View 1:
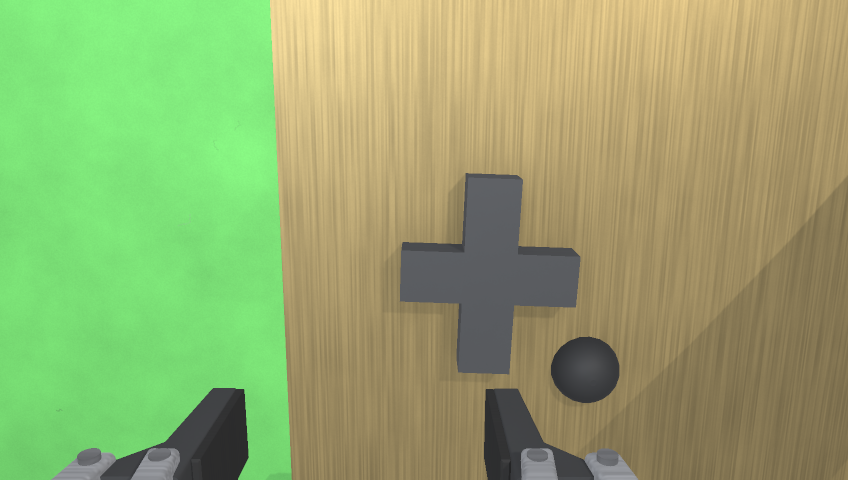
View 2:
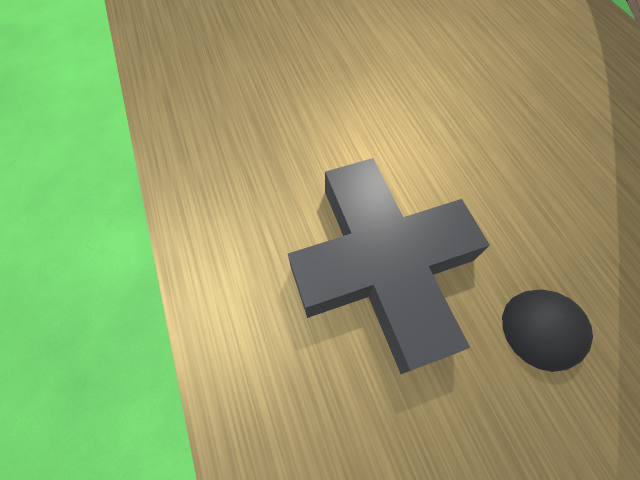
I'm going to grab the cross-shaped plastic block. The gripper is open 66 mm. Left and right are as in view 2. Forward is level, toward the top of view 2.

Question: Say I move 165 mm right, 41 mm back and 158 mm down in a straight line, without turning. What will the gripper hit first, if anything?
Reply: Nothing
